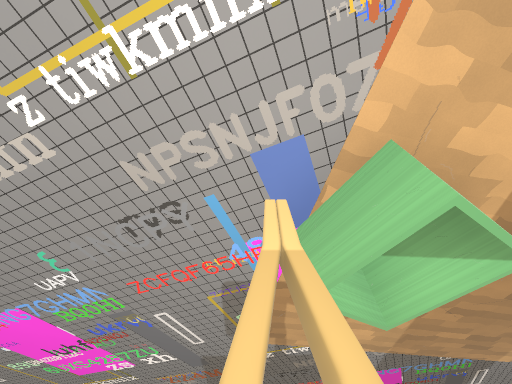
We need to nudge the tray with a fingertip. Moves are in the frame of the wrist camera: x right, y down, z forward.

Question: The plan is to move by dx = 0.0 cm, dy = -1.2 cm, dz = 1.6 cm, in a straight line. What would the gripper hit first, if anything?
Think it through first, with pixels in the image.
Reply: Path of the gripper's tip: [274, 211] to [271, 186]
Height above the table: 4.3 cm to 2.4 cm
Nothing is in the way.
Answer: Nothing

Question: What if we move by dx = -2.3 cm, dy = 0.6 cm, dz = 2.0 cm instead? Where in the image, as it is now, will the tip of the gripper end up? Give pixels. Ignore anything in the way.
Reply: [229, 219]

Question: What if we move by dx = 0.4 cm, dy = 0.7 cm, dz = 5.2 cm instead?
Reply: [273, 215]

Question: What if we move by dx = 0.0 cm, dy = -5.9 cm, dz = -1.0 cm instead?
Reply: [276, 69]

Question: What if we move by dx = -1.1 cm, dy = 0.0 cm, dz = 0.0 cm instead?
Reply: [251, 211]

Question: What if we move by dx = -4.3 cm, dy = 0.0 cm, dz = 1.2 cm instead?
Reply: [187, 209]

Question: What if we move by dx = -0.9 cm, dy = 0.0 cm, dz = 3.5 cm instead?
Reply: [255, 206]
